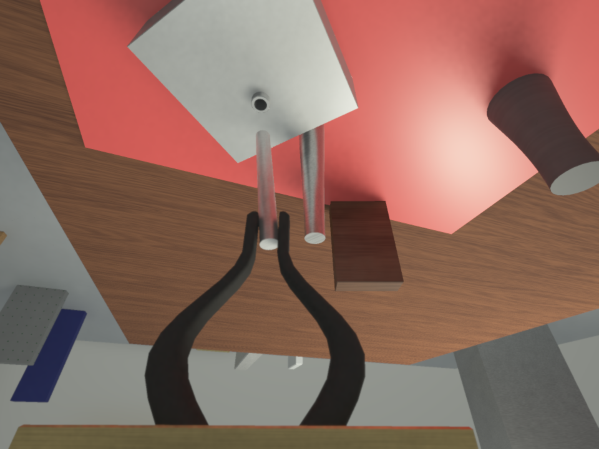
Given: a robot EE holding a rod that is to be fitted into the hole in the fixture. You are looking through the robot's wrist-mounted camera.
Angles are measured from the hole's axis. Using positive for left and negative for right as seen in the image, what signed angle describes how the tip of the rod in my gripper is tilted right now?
6°
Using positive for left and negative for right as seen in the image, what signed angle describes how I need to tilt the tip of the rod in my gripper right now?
-6°
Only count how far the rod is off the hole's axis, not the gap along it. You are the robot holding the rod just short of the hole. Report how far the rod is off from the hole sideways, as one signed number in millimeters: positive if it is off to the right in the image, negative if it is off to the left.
+3.5 mm
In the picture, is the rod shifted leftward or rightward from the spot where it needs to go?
It's shifted rightward.
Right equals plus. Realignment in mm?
-3.5 mm
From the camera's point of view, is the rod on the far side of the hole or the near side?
The near side
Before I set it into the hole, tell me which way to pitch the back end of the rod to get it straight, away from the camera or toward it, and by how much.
Away from the camera by 4°
